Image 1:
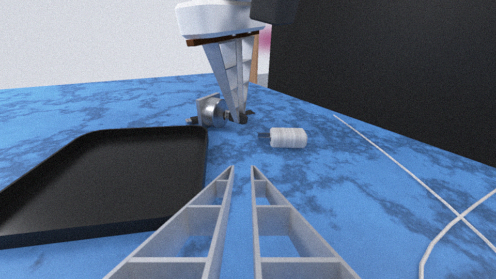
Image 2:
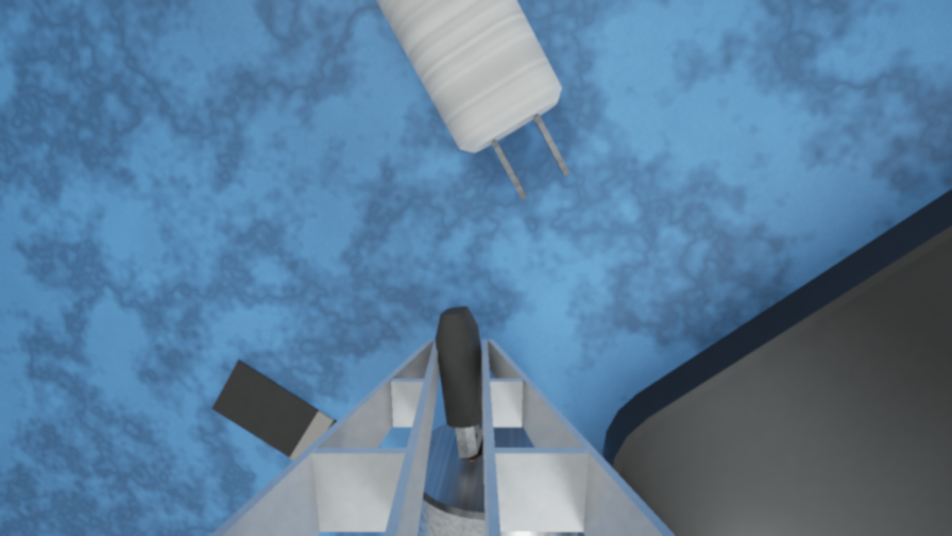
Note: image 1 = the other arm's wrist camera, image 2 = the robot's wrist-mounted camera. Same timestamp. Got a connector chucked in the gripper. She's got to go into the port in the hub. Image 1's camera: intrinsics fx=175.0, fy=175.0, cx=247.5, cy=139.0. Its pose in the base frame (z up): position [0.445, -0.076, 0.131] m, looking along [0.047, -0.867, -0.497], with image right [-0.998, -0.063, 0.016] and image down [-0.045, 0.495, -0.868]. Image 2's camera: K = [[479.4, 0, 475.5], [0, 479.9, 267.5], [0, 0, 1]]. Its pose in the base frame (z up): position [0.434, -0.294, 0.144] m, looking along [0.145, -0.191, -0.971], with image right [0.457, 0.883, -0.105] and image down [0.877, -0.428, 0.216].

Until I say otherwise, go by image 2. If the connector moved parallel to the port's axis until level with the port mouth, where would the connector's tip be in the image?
x=472, y=452

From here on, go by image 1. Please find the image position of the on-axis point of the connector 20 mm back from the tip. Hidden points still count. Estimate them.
x=236, y=117

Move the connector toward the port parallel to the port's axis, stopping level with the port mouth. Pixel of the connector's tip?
x=224, y=113

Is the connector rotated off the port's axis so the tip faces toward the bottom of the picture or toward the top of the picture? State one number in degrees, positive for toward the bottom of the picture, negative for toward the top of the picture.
-3

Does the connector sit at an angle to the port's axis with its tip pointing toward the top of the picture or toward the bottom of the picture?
Up

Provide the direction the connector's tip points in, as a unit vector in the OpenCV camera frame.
[-0.91, -0.30, 0.27]

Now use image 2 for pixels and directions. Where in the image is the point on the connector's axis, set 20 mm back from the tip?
x=463, y=377

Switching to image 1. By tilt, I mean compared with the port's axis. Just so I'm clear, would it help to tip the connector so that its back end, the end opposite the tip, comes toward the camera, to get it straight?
Yes

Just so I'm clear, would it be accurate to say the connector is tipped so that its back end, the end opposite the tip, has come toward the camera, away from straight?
No

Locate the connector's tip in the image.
x=225, y=113

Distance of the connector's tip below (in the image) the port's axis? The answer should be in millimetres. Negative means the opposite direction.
-3.6

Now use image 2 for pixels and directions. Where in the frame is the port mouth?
x=474, y=444

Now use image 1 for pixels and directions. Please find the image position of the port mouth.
x=224, y=115

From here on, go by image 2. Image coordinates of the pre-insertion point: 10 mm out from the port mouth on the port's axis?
x=473, y=412

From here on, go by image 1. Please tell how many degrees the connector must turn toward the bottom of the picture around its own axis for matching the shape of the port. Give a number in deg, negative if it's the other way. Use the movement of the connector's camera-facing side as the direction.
4

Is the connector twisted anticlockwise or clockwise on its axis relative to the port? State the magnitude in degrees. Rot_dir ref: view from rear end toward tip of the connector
4° clockwise

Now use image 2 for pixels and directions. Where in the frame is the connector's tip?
x=472, y=445

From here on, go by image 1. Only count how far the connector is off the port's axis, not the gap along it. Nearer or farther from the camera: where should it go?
farther

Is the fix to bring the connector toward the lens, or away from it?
Away from the lens, 1.7 mm.
